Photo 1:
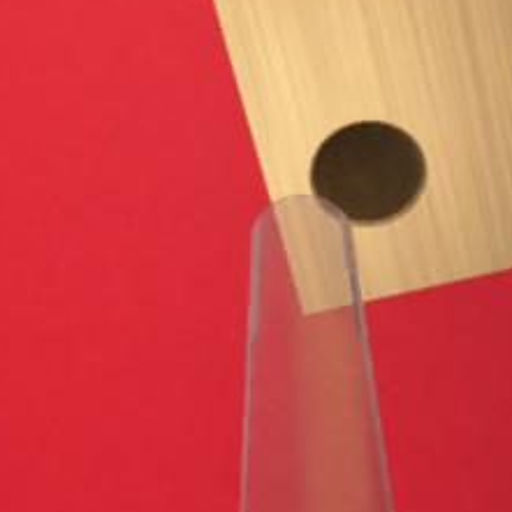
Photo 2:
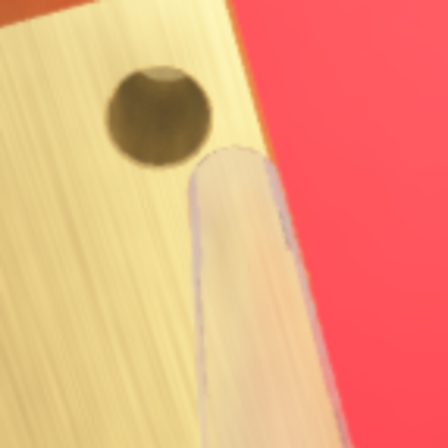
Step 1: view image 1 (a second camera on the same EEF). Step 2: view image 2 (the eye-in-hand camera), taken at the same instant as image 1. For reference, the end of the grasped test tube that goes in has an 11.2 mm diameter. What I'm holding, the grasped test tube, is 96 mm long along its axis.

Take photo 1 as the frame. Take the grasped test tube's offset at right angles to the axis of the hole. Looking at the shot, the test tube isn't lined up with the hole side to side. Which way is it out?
Left

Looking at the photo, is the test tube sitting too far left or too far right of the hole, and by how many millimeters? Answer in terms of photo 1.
Too far left, 9 mm

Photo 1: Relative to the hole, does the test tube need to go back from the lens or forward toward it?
Back from the lens, 4 mm.

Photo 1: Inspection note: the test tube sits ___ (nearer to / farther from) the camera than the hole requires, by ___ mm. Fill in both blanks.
Nearer to, 4 mm

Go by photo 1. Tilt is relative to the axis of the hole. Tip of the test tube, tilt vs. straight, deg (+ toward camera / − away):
-2°
